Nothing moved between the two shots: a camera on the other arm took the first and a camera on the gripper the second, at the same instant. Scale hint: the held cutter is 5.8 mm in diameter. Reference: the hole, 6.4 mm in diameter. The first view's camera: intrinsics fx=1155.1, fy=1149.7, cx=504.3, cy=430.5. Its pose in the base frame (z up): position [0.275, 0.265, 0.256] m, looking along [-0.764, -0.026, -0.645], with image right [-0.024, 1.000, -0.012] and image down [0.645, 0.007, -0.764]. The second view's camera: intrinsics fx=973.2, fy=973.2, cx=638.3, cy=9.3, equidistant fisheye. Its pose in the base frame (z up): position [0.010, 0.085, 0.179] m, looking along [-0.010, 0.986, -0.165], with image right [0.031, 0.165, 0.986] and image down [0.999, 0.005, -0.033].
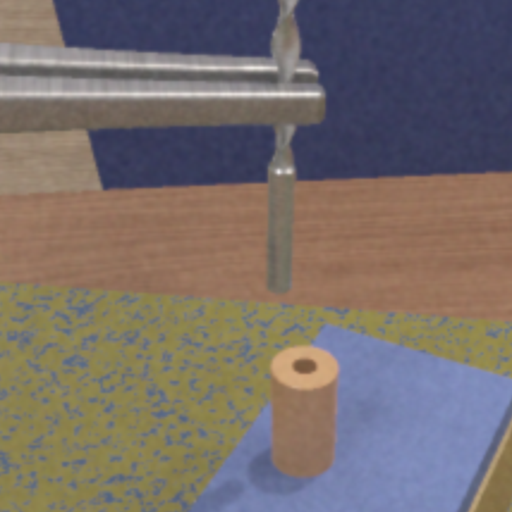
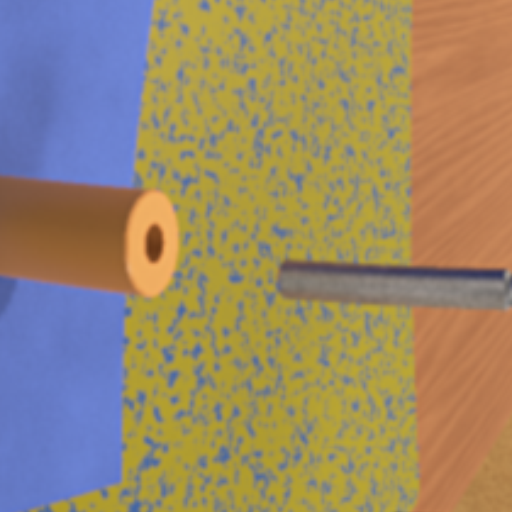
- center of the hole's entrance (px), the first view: (304, 366)
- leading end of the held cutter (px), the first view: (278, 288)
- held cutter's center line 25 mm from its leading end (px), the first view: (281, 197)
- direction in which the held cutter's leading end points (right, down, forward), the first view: [-0.15, 0.73, 0.66]
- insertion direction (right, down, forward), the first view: [-0.13, 0.73, 0.67]
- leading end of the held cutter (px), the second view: (282, 278)
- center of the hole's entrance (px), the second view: (154, 243)
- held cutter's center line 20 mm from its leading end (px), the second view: (417, 286)
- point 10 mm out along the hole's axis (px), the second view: (209, 249)
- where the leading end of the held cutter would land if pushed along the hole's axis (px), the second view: (136, 263)
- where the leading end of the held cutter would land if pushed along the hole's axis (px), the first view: (279, 367)
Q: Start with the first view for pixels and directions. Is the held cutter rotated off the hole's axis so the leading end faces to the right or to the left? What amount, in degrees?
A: 1° left
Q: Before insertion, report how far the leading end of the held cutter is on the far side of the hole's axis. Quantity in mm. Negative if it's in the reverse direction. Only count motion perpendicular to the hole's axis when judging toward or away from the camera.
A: -0.8
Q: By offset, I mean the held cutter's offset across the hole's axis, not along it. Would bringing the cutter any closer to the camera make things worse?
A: Yes
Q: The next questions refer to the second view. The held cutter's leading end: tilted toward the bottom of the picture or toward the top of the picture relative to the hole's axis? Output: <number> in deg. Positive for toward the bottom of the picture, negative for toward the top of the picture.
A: 1
